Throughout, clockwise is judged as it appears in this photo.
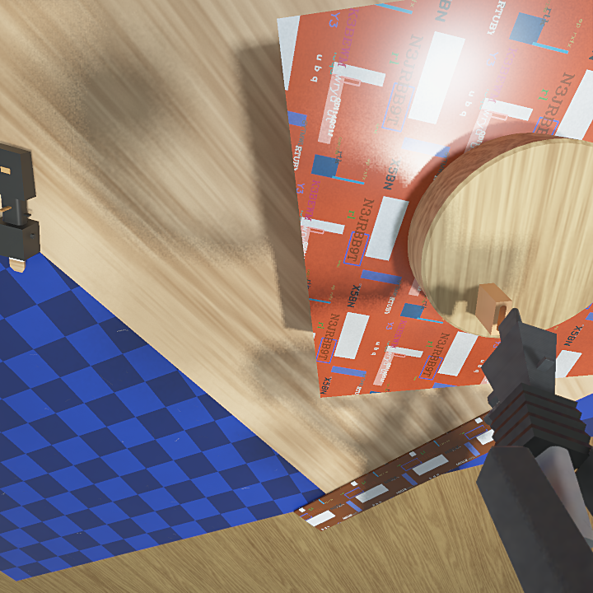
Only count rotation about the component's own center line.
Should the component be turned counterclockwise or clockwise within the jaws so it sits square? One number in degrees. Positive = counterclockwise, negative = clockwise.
11
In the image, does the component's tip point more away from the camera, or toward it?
away
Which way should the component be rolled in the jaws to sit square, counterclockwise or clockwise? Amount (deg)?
counterclockwise, 11 deg
